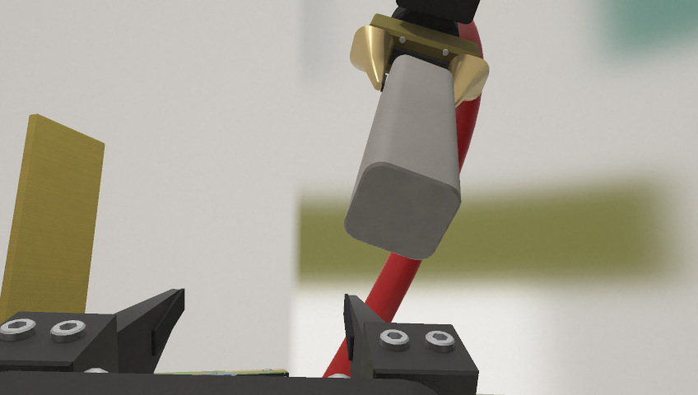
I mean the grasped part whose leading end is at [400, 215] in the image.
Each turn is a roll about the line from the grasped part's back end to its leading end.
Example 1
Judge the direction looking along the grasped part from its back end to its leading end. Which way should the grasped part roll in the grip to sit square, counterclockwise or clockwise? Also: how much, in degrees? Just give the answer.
4° clockwise
